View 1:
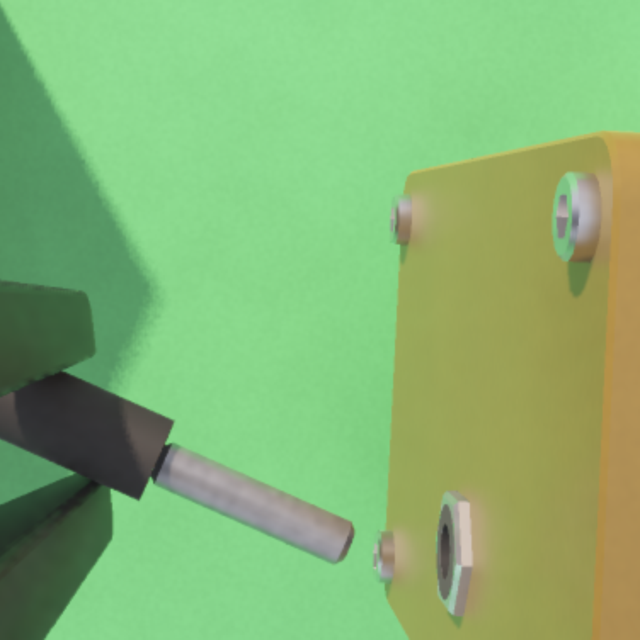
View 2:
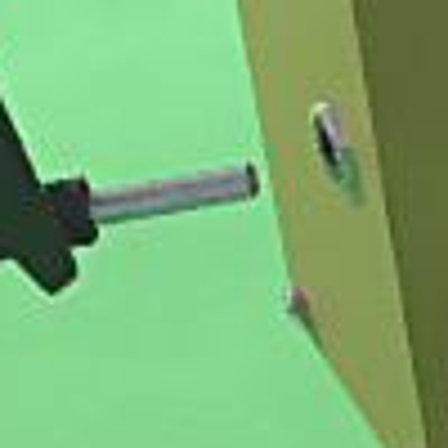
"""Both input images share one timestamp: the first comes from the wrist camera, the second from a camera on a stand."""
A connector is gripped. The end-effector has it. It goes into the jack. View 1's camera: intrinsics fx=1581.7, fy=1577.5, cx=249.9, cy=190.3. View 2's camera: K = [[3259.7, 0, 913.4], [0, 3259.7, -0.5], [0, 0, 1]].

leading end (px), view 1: [348, 545]
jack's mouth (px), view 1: [445, 551]
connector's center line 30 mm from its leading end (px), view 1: [30, 404]
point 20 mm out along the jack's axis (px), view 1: [211, 541]
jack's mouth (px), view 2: [327, 148]
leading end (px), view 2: [256, 179]
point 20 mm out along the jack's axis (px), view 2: [148, 207]
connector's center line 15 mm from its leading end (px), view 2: [116, 205]
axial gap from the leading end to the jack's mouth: 0.0082 m
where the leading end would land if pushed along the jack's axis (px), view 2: [329, 155]
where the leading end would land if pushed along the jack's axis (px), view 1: [443, 550]
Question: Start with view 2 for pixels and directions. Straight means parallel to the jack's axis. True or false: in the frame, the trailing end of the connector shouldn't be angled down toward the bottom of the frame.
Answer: False
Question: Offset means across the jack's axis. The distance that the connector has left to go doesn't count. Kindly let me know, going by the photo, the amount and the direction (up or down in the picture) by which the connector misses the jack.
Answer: Down, 0.8 mm
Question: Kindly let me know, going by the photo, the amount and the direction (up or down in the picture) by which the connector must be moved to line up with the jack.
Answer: Up, 0.8 mm
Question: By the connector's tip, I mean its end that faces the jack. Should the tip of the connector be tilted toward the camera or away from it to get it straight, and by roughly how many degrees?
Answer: Away from the camera, 20°
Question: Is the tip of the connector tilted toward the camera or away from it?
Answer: toward
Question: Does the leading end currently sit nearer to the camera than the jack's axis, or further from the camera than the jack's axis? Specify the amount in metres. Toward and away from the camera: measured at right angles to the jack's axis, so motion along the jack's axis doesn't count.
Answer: further, 0.0005 m
